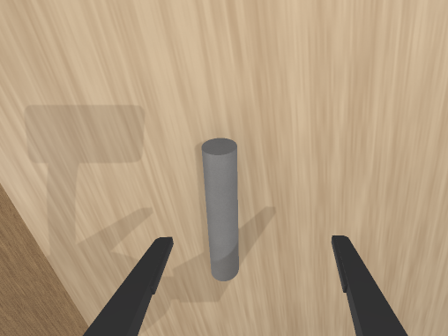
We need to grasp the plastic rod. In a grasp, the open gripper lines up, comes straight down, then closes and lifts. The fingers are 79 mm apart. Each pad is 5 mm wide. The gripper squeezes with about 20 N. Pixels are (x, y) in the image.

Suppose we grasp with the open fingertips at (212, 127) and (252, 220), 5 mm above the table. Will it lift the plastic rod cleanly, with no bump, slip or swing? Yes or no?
No
